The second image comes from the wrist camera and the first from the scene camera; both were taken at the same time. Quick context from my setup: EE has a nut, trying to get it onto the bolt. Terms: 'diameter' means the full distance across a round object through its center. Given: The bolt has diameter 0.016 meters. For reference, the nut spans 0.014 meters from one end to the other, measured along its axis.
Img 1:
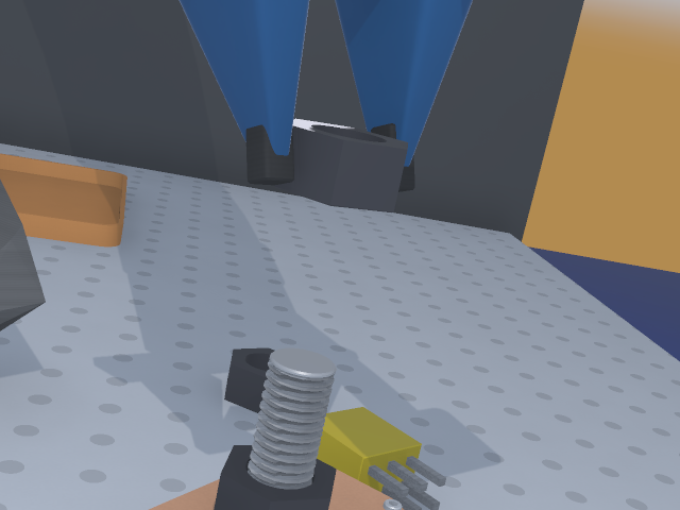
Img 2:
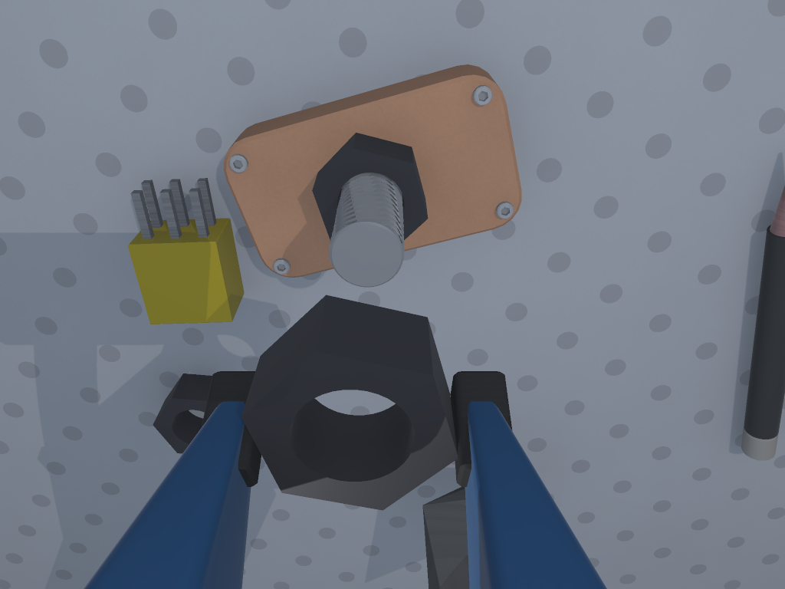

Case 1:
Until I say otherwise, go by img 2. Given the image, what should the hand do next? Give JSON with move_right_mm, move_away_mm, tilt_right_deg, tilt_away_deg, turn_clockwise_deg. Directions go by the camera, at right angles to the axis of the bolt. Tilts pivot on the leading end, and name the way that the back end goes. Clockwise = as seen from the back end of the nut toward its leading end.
{"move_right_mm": 0.0, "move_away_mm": -0.3, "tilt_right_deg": 0, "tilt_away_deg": 0, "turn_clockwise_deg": 0}
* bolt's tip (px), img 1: [303, 360]
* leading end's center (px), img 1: [336, 194]
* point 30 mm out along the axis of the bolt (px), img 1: [329, 234]
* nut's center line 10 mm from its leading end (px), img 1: [345, 149]
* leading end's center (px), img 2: [357, 374]
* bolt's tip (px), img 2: [366, 256]
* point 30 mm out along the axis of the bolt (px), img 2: [359, 339]
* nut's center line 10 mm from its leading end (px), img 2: [353, 419]
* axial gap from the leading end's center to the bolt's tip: 38.8 mm
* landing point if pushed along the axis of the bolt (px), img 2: [366, 257]
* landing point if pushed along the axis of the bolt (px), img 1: [302, 359]
